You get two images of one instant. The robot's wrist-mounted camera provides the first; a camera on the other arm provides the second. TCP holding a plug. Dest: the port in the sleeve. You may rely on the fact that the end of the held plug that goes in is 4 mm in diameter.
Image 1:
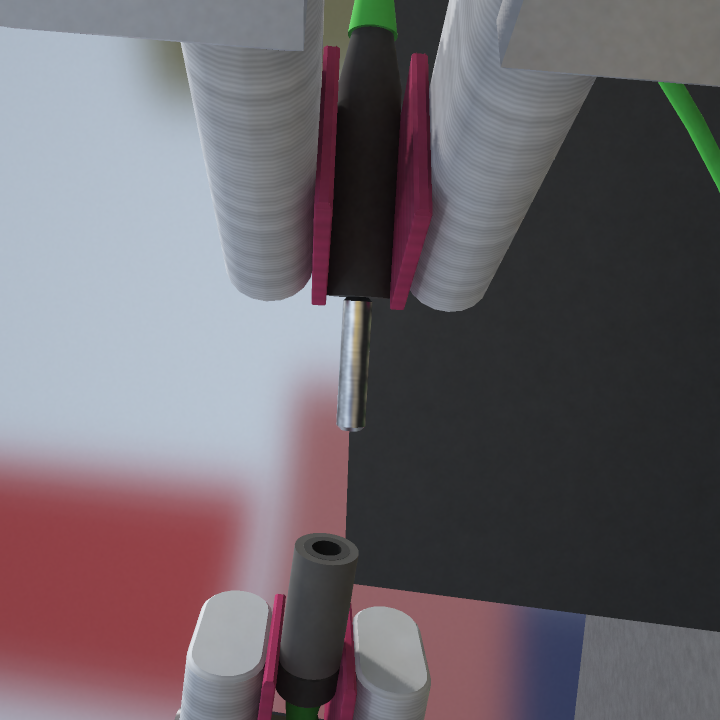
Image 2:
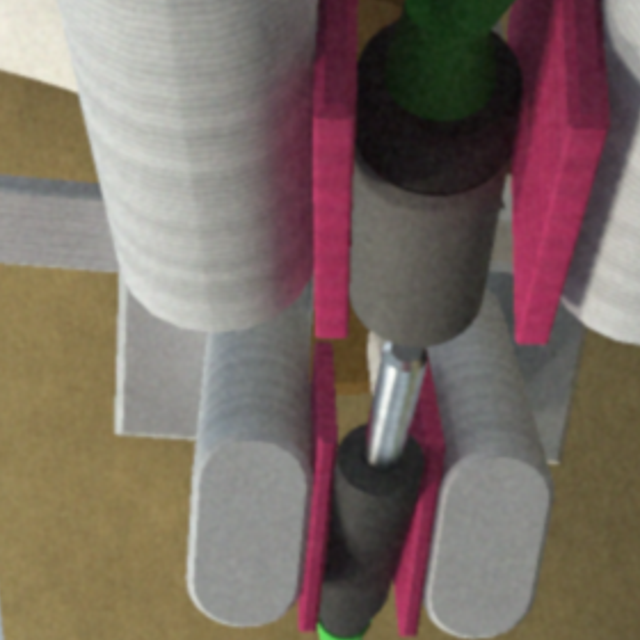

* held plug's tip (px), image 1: [350, 429]
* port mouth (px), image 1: [326, 548]
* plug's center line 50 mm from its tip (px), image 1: [371, 52]
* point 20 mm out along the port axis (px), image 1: [346, 423]
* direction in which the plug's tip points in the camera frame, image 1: [-0.06, 1.00, 0.06]
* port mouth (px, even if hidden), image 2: [416, 287]
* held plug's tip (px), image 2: [406, 349]
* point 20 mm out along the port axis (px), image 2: [403, 408]
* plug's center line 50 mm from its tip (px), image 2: [346, 606]
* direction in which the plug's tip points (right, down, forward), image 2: [0.15, -0.54, -0.83]
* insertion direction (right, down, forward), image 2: [0.06, -0.42, -0.90]
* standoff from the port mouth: 21.1 mm
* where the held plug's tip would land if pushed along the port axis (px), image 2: [420, 215]
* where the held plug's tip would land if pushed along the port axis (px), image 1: [328, 569]
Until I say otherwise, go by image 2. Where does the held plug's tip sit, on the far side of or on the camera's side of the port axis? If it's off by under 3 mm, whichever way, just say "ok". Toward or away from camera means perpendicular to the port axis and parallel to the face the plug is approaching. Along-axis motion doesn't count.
far side
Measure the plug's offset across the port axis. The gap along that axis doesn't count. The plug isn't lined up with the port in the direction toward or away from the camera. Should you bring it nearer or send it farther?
Nearer
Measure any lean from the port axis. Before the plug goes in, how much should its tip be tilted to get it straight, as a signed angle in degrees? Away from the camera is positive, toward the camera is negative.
-9°
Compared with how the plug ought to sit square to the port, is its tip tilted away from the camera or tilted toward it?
Away from the camera
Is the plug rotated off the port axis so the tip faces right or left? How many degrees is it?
right, 4°
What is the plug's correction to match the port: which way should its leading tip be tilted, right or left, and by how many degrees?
Left, 4 degrees
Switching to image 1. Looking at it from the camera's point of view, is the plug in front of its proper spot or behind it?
front
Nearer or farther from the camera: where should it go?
farther
